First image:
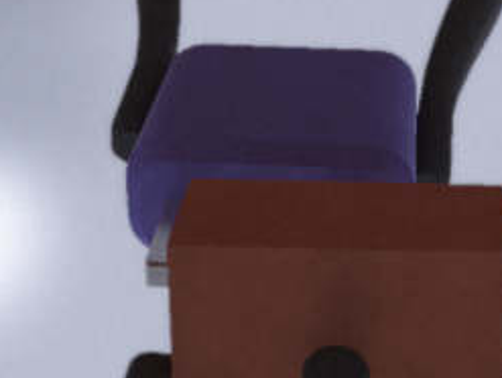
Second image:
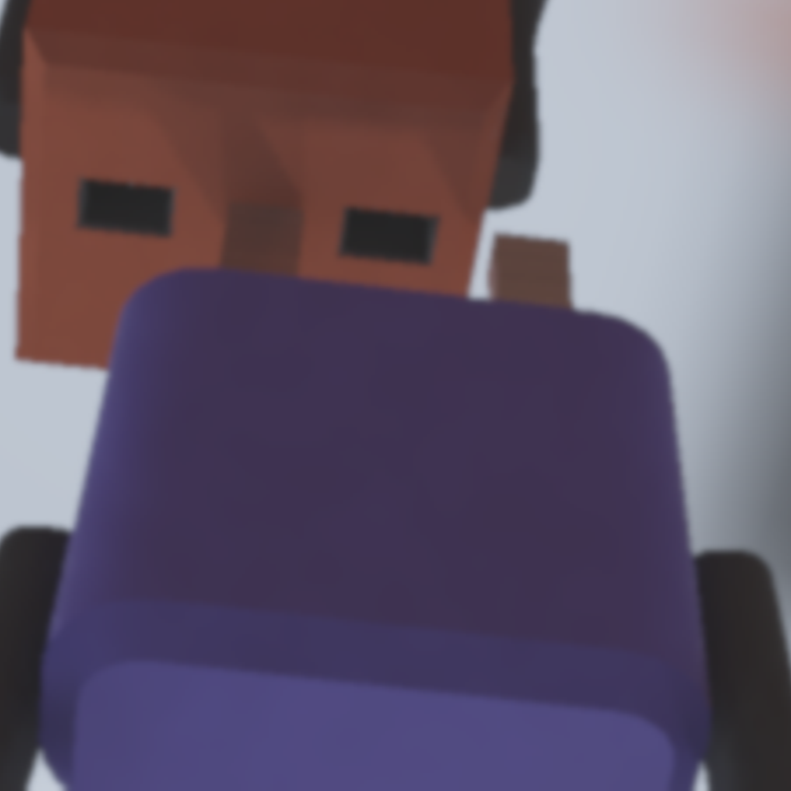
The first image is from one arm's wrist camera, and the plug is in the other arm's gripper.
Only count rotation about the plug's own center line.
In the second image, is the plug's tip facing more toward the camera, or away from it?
away

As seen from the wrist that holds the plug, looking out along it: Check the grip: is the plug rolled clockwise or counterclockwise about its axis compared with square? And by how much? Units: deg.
6.4° clockwise

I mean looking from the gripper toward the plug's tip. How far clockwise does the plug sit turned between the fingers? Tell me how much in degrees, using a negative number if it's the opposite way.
6.4
